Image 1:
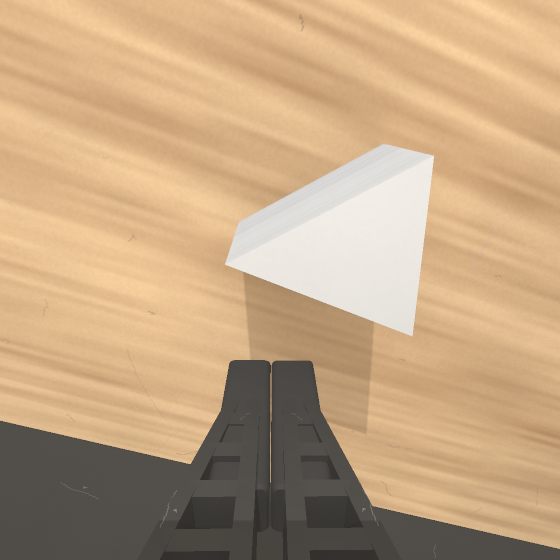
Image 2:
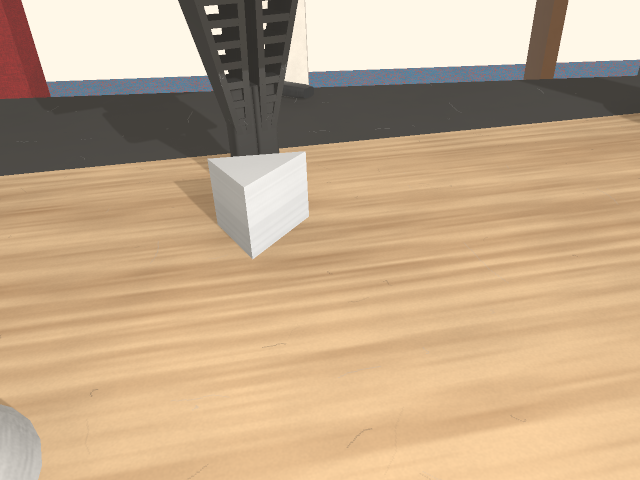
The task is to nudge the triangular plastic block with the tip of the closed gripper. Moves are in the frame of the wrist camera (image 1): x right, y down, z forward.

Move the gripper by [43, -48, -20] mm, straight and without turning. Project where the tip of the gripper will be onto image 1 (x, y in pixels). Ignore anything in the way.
[500, 148]

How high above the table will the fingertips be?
17 mm

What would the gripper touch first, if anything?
The triangular plastic block
